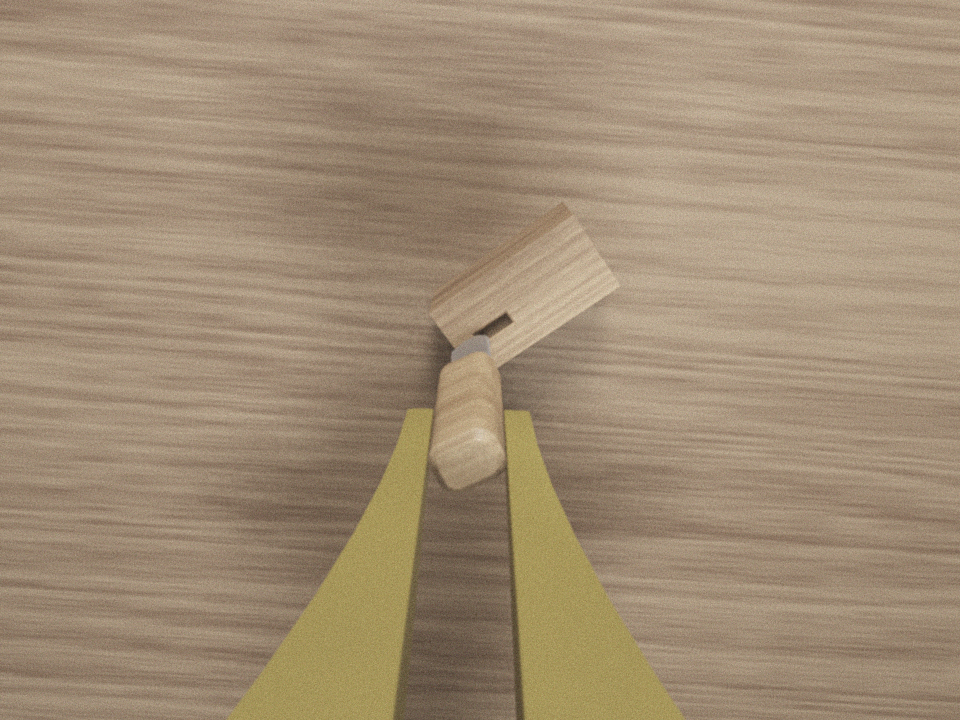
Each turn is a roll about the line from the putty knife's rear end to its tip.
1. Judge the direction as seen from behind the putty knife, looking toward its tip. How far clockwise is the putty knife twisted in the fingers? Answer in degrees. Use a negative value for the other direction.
-26.6
